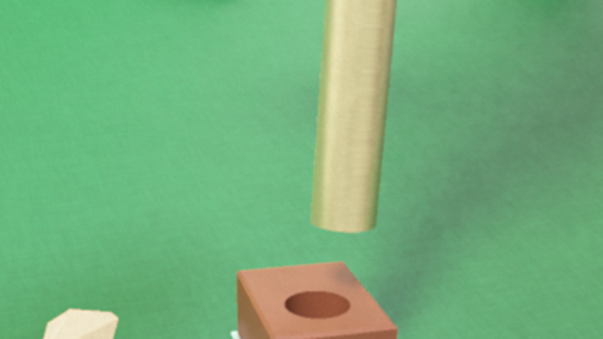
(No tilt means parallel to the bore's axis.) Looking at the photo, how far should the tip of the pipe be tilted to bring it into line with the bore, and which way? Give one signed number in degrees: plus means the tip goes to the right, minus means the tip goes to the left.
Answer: 3°
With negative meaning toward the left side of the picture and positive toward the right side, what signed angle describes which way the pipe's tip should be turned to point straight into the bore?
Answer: +3°
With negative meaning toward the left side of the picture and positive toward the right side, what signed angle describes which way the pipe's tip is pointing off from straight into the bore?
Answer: -3°
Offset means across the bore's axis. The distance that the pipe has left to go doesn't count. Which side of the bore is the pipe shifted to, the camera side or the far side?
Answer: The far side, 7.8 mm.
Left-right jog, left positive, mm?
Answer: 6.8 mm
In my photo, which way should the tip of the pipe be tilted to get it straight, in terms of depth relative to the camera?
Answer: Away from the camera
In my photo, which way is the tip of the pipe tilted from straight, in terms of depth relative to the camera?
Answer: Toward the camera
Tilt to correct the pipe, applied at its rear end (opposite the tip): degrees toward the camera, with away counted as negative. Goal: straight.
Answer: 5°
